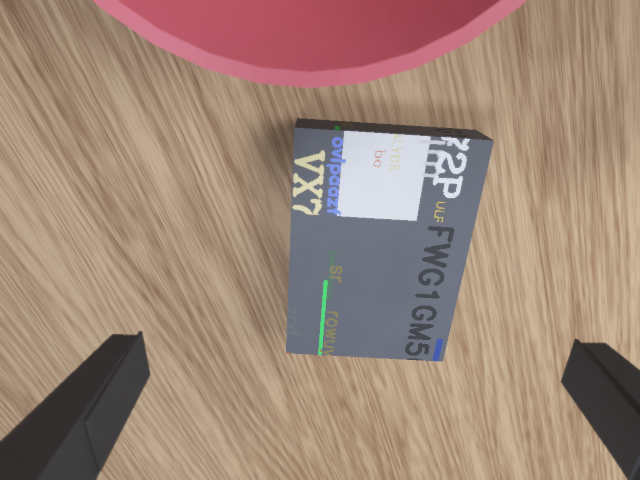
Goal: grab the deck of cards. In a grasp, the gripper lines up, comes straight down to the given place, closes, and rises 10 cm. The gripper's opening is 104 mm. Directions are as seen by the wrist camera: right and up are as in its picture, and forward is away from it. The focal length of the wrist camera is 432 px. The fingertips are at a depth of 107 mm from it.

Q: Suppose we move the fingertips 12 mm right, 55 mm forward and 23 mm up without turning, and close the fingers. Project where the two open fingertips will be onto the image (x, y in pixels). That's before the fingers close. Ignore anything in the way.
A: (238, 252) and (515, 257)

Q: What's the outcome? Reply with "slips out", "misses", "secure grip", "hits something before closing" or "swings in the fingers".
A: secure grip

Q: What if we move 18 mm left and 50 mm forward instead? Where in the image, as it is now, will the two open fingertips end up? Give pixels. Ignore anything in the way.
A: (151, 317) and (438, 322)
